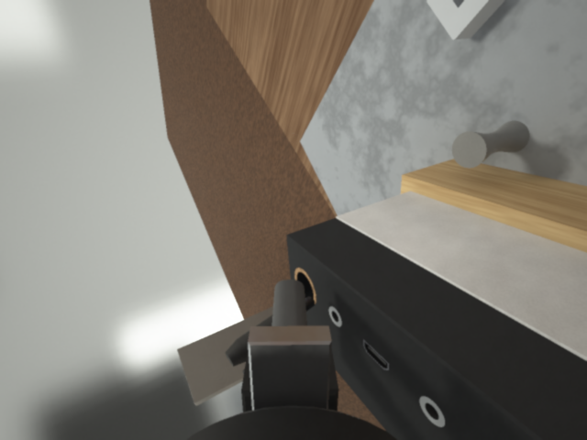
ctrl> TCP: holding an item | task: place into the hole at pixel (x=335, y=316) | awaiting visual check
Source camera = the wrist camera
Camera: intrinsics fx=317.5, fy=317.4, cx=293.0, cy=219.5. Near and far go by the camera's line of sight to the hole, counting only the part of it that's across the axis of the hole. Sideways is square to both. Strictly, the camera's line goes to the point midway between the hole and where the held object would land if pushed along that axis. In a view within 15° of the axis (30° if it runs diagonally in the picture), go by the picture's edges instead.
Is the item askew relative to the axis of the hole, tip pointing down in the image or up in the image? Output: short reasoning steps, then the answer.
Tip at [312, 300]
30 mm back along its center line: [264, 334]
If it were straight, that would be at [259, 324]
The difference has a component of 10.8 px down in the image
At about 2.2 px/mm, that's 10.8 / 2.2 = 4.9 mm
Its back end leans asin(4.9 / 30) = 9° that way, so its tip points up in the image
So: up

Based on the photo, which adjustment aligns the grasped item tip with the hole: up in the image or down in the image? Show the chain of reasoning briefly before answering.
Tip at [312, 300], hole at [335, 316]
Gap along the axis ≈ 7.6 mm
Pushed straight in, it lands at [324, 294]
Its miss has a component of 24.2 px up in the image
Scale that way ≈ 2.02 px/mm
Offset = 24.2 / 2.02 = 12.0 mm
So: down

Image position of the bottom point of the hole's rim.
[337, 322]

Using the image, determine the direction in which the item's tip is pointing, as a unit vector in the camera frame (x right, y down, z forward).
[0.78, -0.42, 0.45]

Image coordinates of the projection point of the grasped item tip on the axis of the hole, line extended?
[322, 322]
